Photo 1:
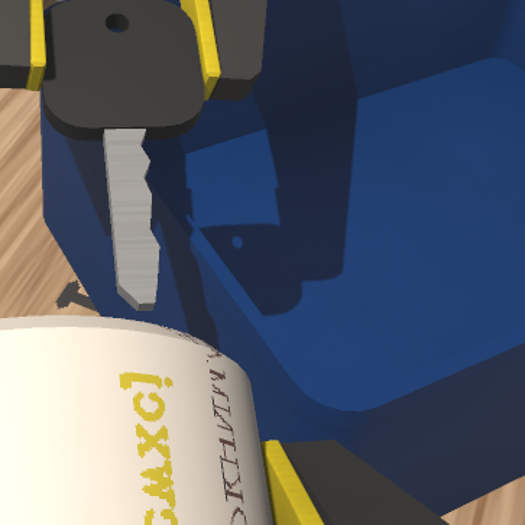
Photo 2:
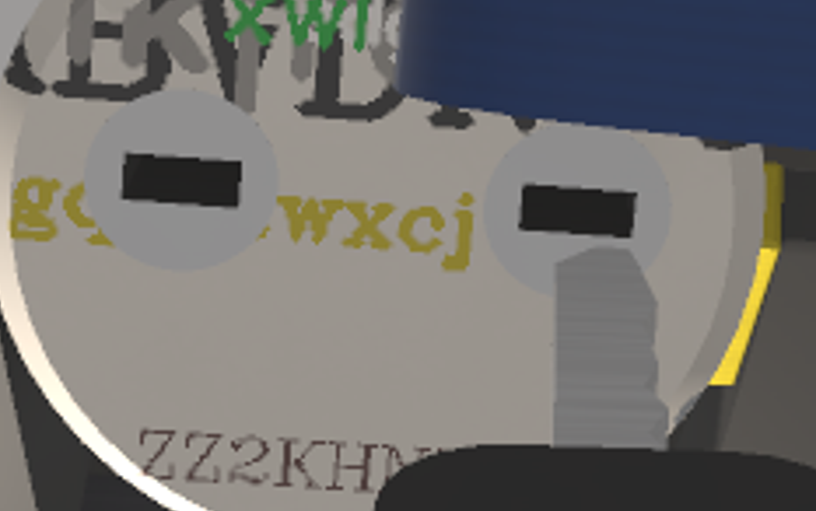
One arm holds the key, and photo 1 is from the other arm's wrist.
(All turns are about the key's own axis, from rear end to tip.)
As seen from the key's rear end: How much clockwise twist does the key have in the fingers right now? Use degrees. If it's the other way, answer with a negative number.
+7
